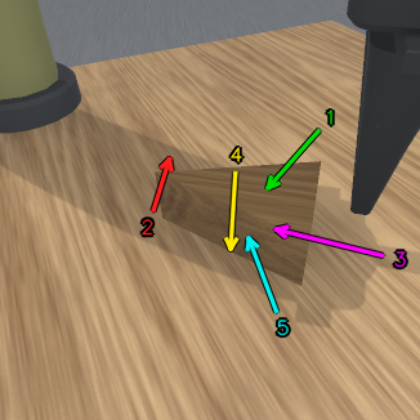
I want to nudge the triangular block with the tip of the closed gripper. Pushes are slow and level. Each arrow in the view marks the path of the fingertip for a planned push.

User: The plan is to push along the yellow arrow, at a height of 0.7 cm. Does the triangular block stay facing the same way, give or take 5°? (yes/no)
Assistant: no
